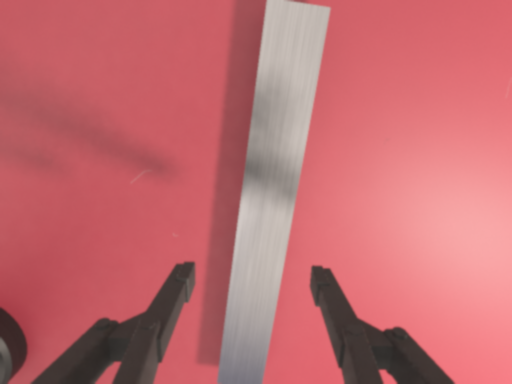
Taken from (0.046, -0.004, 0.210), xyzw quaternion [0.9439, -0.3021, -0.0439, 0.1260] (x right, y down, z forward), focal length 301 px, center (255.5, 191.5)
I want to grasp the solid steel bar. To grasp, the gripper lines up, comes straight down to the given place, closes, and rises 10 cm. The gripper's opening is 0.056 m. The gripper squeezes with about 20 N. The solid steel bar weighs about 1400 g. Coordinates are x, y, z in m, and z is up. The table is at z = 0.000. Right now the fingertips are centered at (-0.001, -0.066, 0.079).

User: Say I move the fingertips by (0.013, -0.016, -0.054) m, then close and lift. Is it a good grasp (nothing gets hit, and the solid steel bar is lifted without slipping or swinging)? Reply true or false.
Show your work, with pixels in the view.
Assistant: Open fingertips: (242, 238) and (326, 240)
Their height above the table: 0.025 m
Way in: clear.
Between the pads: nothing. They close 0.008 m short of it.
Answer: false

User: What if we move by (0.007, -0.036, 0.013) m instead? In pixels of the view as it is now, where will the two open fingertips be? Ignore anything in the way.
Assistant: (249, 334) and (369, 338)

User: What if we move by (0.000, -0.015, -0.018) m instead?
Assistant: (219, 275) and (319, 278)

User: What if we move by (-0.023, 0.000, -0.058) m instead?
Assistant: (185, 245) and (267, 248)

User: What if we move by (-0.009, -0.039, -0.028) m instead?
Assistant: (233, 302) and (325, 305)
